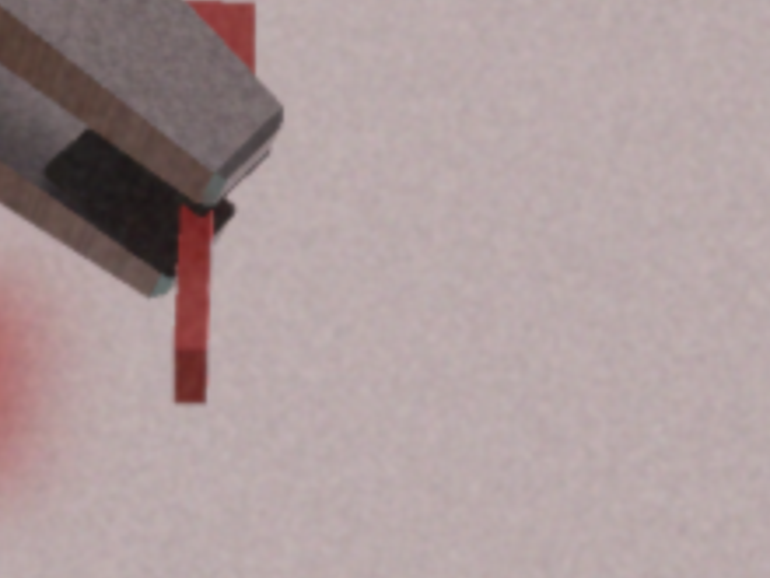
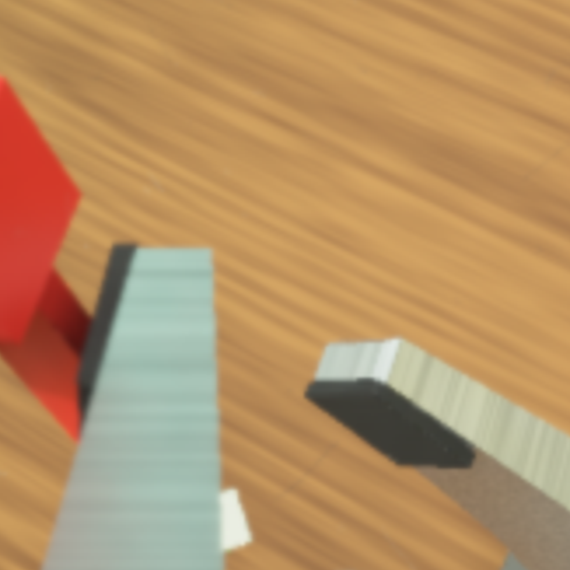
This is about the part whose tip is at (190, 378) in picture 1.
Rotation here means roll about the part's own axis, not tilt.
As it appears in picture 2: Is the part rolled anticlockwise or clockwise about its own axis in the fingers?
Clockwise
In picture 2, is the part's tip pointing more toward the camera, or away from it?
Away
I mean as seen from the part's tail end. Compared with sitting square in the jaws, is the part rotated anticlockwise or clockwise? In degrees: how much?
Clockwise, 16 degrees
